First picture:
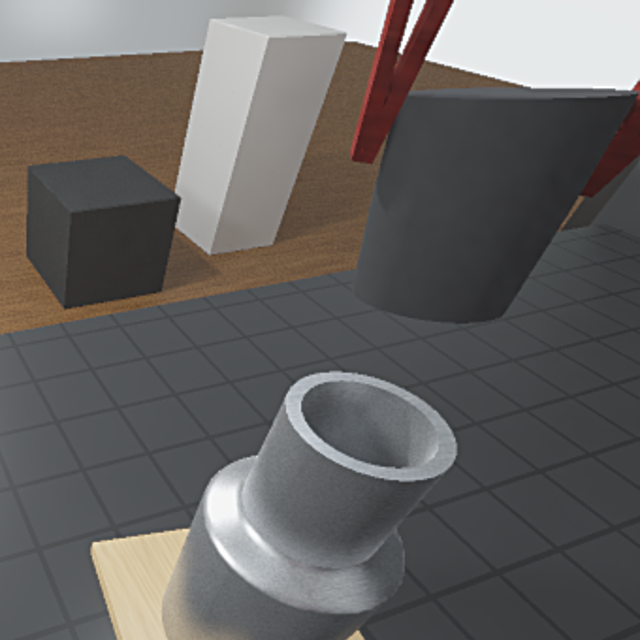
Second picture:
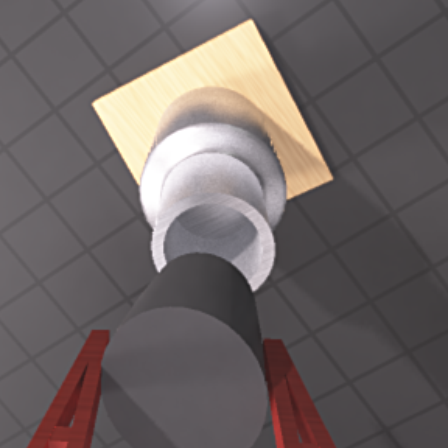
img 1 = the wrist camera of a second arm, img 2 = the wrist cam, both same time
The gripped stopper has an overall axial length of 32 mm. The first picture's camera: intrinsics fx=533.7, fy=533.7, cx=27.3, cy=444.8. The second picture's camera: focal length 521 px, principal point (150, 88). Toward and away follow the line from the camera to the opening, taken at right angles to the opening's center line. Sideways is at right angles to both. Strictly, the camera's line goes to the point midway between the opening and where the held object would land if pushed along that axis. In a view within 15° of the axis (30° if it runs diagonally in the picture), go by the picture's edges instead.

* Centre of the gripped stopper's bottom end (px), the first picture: (424, 297)
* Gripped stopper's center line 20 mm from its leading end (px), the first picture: (473, 179)
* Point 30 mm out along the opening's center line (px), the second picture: (212, 316)
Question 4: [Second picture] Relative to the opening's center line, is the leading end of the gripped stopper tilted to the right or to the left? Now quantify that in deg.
6° right
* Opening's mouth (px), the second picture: (212, 249)
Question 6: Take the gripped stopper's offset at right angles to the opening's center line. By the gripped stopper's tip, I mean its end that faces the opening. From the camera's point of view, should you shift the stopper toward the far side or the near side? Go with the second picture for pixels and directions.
The far side
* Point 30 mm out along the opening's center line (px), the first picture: (445, 300)
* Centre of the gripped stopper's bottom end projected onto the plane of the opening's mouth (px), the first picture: (354, 411)
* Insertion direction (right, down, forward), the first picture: [-0.01, 0.69, 0.72]
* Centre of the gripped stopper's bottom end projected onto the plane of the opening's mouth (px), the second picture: (203, 241)
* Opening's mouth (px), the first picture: (367, 420)
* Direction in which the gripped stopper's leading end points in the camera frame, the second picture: [0.21, -0.05, 0.98]
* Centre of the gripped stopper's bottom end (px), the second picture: (202, 304)
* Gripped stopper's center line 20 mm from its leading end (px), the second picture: (190, 351)
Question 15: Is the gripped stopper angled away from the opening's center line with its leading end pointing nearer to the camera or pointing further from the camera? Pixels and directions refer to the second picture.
Further
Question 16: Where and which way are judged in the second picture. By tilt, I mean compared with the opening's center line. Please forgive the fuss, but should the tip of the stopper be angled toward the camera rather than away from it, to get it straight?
Yes
